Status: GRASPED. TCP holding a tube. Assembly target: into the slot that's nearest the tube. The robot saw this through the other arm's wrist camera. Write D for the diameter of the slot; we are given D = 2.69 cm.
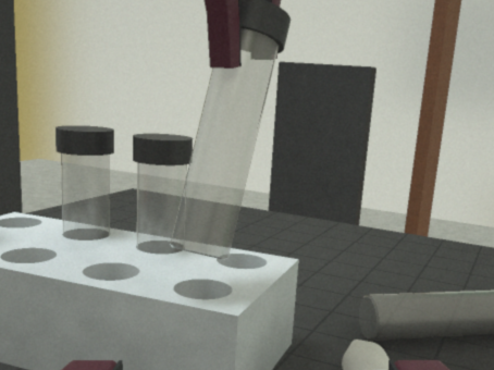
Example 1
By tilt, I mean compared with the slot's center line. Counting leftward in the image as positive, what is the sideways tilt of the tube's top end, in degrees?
-11°

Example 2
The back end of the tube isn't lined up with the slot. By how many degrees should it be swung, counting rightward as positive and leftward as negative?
-11°

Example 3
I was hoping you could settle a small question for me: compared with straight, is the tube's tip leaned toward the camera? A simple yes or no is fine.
Yes

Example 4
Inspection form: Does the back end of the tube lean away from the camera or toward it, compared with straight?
The back end leans 15° away from the camera.

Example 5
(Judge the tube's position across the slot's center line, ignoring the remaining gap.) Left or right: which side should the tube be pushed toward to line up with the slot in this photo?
right

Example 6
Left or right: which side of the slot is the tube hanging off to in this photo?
left

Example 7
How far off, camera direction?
5 mm too close to the camera.
